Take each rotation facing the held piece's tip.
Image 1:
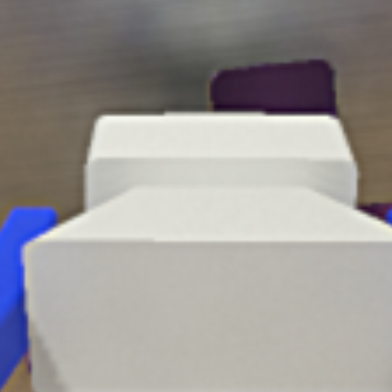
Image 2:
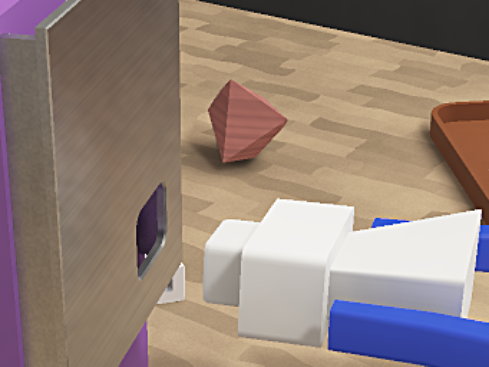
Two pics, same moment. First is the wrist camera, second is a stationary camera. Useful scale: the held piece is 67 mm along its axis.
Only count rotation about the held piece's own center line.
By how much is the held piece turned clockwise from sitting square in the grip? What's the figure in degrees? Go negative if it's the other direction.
-0.6
